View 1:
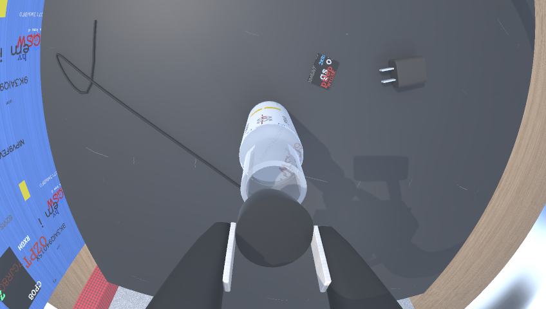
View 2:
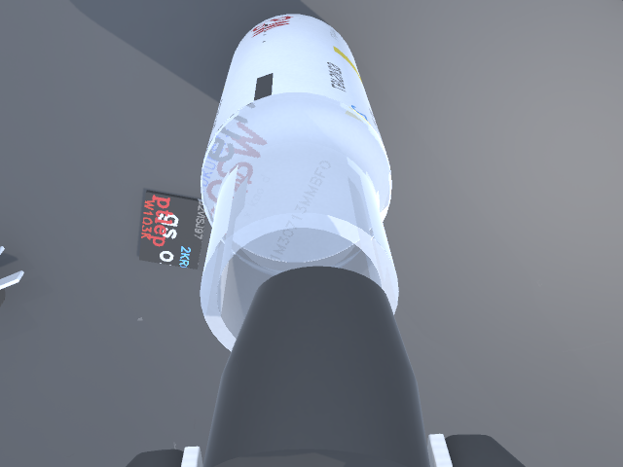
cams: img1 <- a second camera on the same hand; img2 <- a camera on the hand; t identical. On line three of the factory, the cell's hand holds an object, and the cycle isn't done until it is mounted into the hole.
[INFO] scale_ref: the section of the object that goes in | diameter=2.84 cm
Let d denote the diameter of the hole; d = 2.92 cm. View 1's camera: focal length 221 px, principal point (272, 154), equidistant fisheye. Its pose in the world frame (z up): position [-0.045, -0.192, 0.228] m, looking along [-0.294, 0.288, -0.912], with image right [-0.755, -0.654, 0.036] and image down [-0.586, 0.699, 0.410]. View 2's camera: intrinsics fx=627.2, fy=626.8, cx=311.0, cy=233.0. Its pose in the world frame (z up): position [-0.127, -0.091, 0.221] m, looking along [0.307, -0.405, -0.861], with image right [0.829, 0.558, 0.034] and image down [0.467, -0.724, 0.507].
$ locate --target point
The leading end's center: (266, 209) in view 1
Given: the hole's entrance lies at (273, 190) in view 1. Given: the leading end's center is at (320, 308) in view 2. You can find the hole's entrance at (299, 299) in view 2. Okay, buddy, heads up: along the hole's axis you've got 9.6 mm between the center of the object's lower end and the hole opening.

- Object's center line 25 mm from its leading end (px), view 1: (273, 230)
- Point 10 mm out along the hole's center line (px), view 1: (274, 201)
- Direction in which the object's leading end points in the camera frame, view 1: [-0.14, -0.11, 0.99]
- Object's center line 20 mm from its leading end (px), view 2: (317, 428)
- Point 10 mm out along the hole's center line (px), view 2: (301, 335)
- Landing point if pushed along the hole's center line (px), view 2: (318, 274)
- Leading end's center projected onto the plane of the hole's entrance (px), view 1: (266, 198)
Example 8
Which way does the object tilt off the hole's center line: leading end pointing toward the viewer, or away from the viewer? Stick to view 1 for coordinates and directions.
Away
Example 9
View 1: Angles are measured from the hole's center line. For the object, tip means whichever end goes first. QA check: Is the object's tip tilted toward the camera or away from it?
The tip is tilted 18° away from the camera.
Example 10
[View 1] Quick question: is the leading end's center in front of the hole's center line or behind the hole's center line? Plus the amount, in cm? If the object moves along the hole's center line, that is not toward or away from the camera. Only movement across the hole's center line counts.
Behind, 0.5 cm
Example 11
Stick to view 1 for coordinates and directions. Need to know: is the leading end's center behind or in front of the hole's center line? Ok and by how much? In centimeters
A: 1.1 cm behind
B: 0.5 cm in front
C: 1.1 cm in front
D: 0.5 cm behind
D
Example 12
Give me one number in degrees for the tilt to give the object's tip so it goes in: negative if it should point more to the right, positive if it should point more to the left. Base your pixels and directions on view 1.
-6°
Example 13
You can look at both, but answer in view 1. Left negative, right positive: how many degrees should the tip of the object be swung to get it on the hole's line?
6°
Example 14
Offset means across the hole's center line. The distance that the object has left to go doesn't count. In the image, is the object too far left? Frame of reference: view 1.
Yes
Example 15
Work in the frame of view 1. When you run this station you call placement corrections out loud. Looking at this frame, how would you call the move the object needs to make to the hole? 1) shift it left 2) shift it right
2
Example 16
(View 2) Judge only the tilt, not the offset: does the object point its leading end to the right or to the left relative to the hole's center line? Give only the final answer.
Right
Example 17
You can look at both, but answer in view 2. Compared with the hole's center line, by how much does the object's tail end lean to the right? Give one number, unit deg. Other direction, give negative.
-4
